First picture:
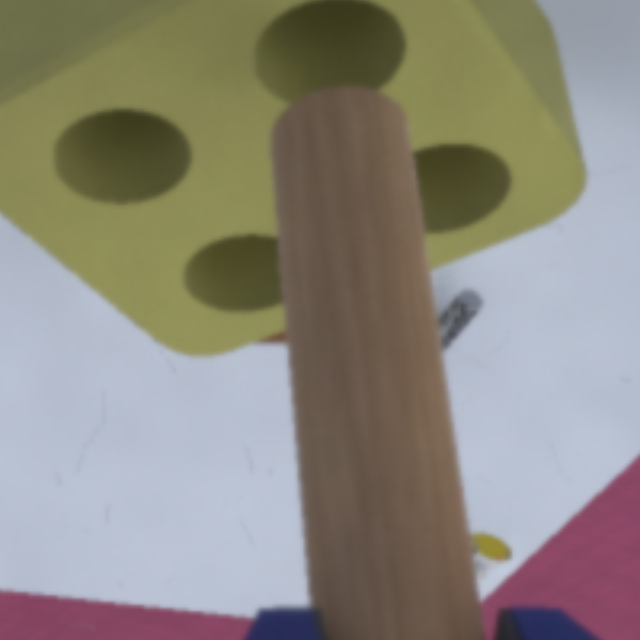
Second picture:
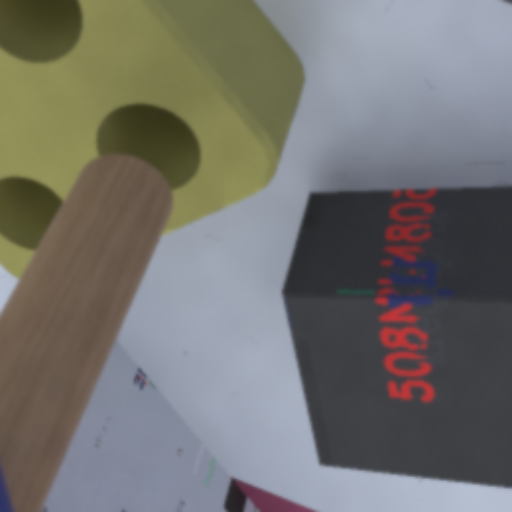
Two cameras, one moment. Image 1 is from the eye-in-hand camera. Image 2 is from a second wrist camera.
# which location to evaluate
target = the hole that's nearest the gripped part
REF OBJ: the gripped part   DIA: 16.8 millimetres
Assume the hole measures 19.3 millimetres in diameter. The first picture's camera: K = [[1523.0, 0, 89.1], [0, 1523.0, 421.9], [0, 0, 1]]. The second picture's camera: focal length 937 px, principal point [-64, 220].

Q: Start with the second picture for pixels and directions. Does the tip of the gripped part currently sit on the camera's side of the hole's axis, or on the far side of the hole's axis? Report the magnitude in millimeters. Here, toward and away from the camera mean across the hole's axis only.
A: 0.0 mm
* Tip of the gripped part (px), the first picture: [337, 125]
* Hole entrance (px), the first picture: [329, 54]
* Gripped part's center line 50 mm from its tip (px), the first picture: [378, 476]
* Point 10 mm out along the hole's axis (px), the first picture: [336, 112]
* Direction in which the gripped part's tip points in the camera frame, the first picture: [0.00, -0.85, 0.53]
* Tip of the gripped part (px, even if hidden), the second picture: [127, 188]
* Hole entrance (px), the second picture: [147, 149]
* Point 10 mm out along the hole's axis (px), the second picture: [131, 181]
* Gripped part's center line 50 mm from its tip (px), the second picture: [19, 403]
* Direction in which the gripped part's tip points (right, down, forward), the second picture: [0.43, -0.61, 0.67]
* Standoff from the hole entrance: 12.1 mm
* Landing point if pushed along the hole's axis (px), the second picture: [147, 149]
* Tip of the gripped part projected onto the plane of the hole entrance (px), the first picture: [329, 54]
